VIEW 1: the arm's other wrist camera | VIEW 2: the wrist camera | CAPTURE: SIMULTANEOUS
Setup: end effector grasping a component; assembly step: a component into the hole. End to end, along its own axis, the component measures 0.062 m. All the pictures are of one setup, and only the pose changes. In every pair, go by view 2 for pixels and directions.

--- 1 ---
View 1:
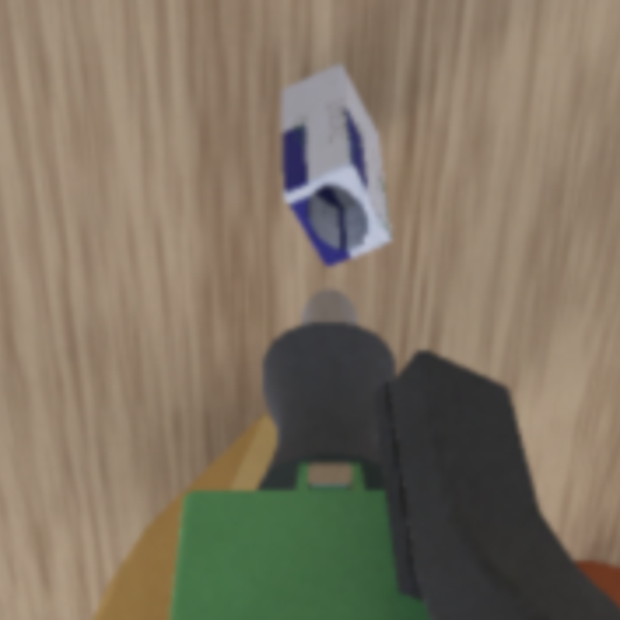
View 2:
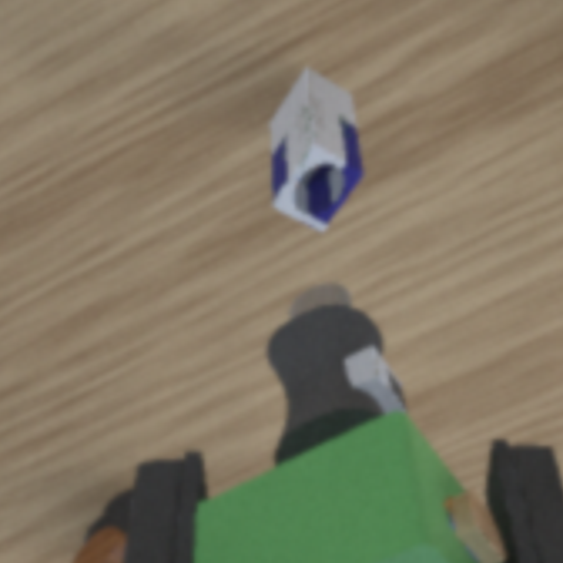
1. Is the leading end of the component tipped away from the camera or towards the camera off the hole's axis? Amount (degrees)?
1 degree towards
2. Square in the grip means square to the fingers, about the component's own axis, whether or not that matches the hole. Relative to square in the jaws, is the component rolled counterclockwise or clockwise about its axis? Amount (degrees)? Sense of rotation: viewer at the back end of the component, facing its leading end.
30 degrees counterclockwise
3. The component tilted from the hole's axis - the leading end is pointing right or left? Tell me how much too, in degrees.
2 degrees left
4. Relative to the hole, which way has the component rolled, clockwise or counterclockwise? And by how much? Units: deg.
27 degrees clockwise
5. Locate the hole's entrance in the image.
[318, 190]
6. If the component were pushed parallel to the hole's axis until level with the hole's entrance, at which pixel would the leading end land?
[311, 207]

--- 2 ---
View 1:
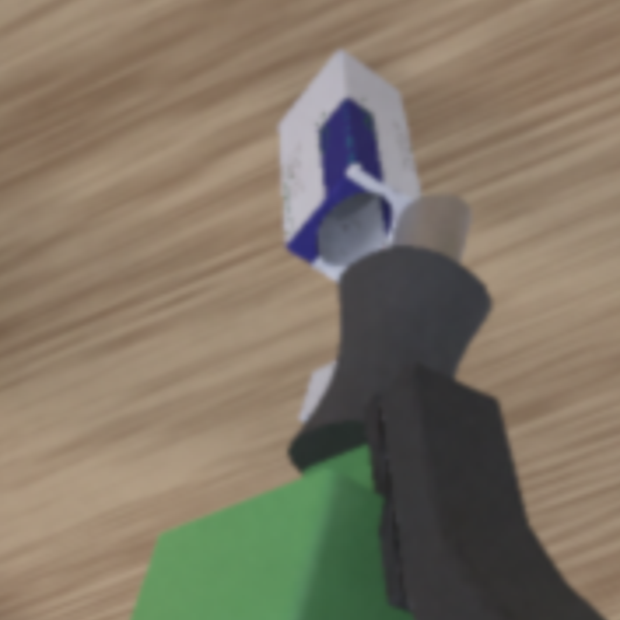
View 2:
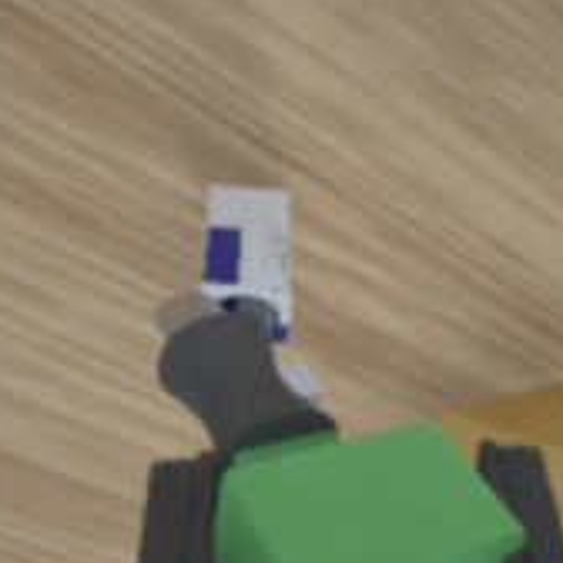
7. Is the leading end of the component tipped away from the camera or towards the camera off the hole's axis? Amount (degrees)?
1 degree towards
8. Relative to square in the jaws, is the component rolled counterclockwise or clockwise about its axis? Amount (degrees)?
12 degrees clockwise
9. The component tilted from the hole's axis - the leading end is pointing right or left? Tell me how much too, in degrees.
26 degrees left
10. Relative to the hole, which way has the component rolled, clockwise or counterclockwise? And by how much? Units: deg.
4 degrees clockwise
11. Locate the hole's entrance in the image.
[244, 315]
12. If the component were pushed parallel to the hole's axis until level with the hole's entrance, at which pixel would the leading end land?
[187, 290]

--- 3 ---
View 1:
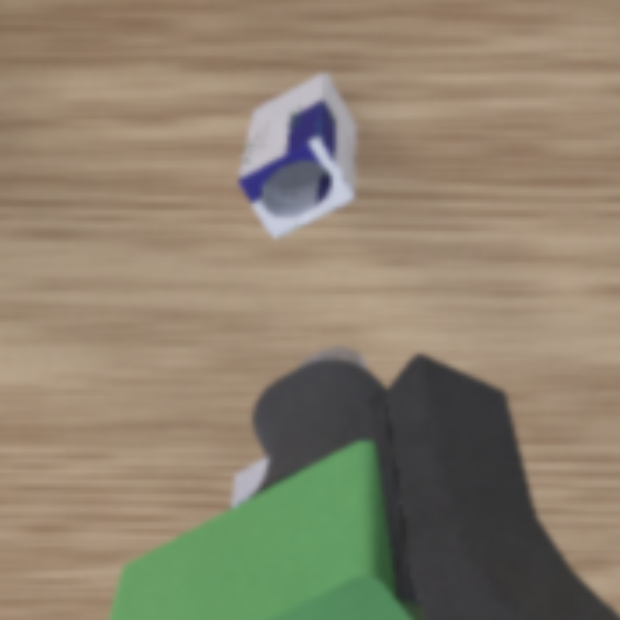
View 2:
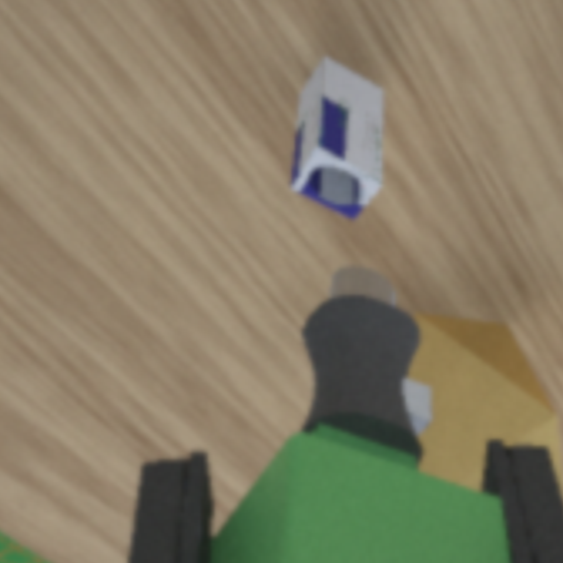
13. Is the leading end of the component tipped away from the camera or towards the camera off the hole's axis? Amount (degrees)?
0 degrees
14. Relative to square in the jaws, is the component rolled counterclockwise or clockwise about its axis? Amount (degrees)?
27 degrees clockwise
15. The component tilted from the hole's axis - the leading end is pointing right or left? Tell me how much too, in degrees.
0 degrees
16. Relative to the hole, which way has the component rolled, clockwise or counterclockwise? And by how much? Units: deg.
4 degrees counterclockwise
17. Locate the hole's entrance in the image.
[336, 186]
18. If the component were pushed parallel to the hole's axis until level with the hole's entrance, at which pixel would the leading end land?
[367, 143]

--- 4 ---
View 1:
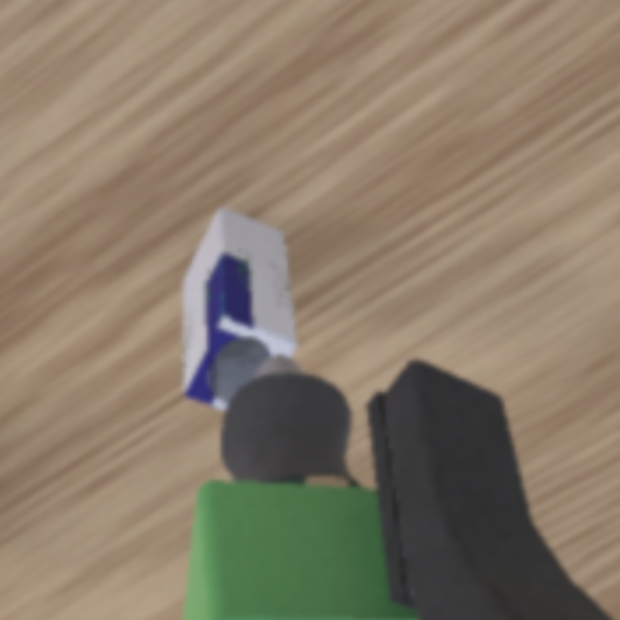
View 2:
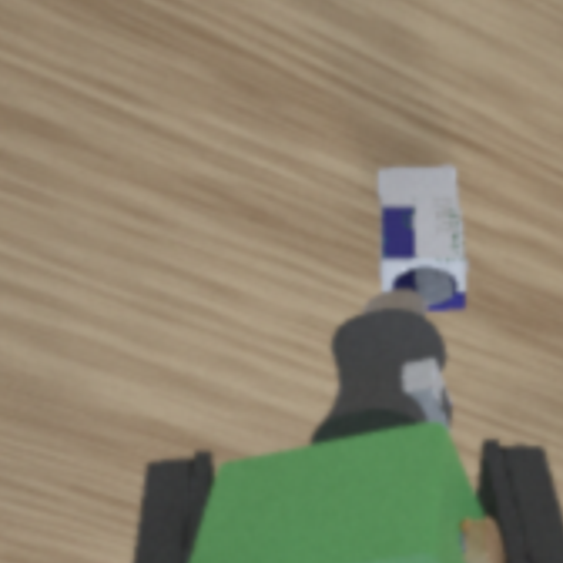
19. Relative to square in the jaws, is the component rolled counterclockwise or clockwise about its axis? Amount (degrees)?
21 degrees counterclockwise
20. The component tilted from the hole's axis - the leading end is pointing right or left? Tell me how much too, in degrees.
6 degrees right
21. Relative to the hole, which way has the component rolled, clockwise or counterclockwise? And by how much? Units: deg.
17 degrees counterclockwise
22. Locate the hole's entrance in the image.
[424, 287]
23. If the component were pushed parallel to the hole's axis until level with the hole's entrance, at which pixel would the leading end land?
[394, 274]

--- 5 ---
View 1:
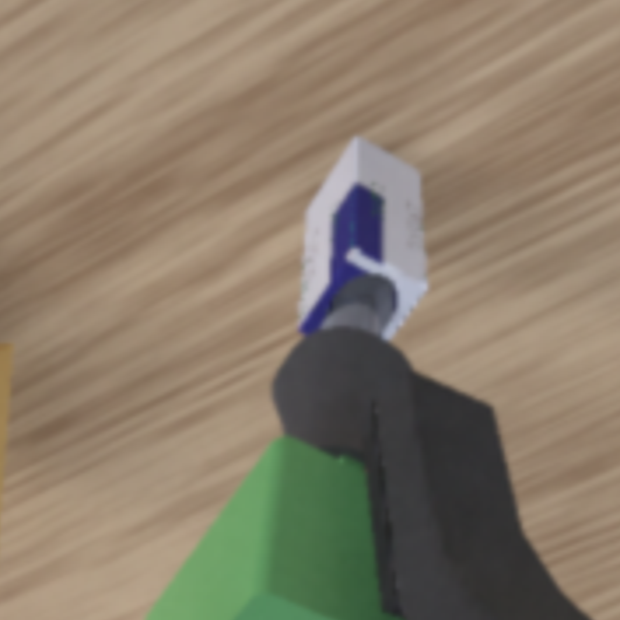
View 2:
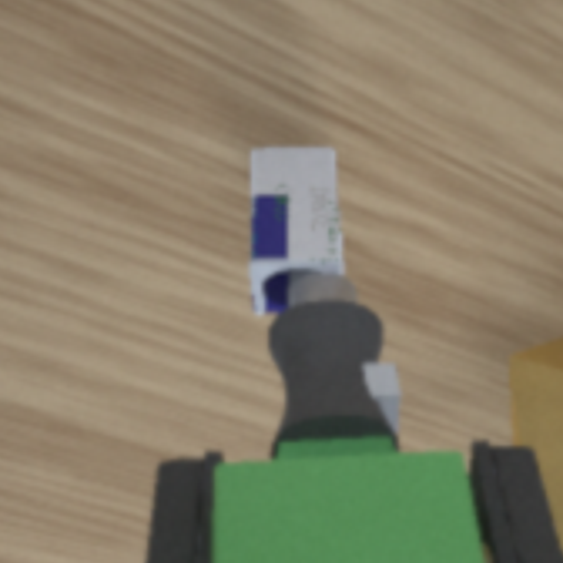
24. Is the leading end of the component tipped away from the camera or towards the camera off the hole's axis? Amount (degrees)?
1 degree towards
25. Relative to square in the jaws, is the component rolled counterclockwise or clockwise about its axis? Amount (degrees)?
0 degrees
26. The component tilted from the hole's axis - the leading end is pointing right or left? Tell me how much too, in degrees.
1 degree left
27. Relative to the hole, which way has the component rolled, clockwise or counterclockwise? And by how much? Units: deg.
0 degrees
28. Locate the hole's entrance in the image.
[297, 288]
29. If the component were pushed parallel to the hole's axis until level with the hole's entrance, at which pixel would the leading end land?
[322, 287]

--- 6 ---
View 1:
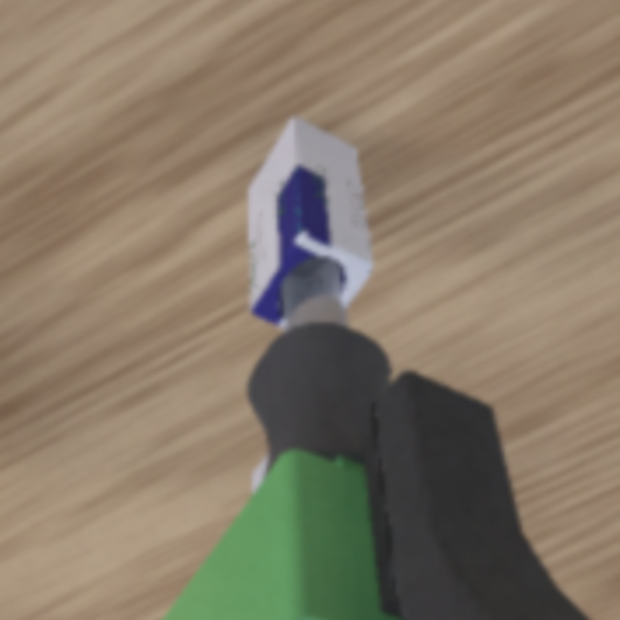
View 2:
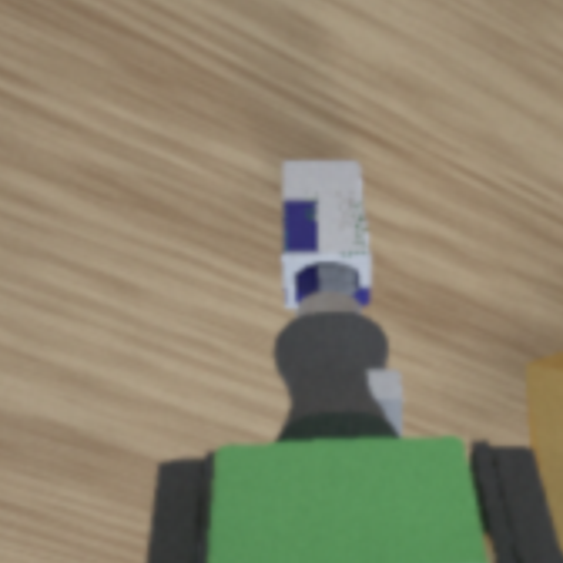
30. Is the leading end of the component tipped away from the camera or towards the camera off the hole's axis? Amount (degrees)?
0 degrees
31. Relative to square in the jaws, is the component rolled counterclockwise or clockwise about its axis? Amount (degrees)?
0 degrees
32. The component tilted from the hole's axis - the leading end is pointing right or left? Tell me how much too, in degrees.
0 degrees
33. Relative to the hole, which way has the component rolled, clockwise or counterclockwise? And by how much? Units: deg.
0 degrees
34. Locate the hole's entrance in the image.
[327, 281]
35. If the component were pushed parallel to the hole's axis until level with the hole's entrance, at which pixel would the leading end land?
[327, 281]
